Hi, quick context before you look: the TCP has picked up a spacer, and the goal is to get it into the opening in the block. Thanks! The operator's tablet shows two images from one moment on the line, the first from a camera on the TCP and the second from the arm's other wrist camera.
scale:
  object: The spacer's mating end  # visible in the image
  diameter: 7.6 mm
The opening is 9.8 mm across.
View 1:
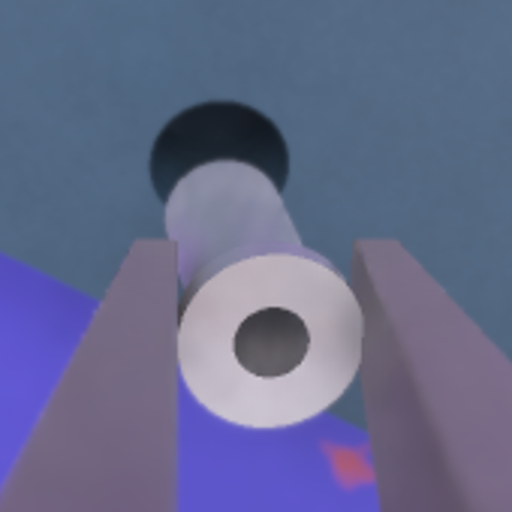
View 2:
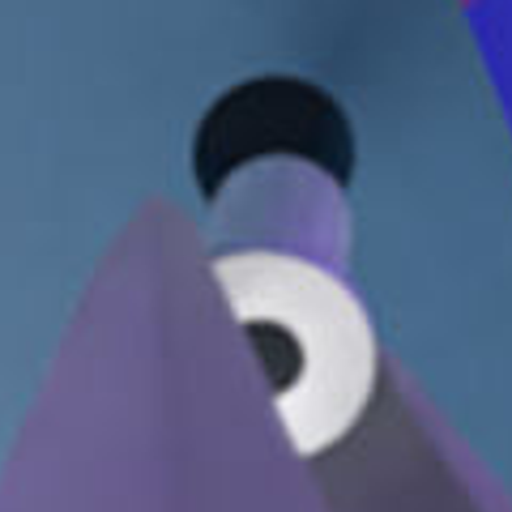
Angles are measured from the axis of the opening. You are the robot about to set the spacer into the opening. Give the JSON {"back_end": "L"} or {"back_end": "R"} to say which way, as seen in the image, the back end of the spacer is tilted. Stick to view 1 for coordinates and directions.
{"back_end": "R"}
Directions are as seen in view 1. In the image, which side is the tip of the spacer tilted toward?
Left
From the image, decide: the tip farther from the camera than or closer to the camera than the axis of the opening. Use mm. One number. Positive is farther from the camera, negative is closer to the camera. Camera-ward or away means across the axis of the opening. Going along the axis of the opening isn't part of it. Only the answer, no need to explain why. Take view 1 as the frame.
-1.0
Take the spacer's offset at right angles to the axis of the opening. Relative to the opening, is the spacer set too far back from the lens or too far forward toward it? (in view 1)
Too far forward toward the lens, 1.0 mm.
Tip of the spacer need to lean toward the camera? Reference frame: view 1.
Yes
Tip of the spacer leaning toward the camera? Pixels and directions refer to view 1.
No
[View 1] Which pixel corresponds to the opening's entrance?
(219, 165)
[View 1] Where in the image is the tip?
(223, 217)
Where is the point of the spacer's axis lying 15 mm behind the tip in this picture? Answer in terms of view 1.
(258, 309)
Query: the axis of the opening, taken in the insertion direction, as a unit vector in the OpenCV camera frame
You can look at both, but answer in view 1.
[-0.03, -0.46, 0.89]
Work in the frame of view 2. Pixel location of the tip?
(280, 222)
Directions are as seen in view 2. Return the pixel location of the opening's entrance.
(274, 155)
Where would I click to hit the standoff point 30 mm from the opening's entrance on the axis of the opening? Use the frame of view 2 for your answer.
(320, 330)
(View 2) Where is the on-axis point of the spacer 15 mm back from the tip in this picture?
(266, 322)
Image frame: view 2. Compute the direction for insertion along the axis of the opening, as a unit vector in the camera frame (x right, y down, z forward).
[-0.01, -0.33, 0.94]
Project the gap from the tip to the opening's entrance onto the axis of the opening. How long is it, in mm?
10.3 mm
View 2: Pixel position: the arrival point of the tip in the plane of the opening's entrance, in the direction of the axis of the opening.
(267, 171)
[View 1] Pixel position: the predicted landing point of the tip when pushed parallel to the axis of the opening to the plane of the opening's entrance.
(215, 152)
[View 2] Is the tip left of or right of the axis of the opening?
Left
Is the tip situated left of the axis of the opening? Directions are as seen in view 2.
Yes
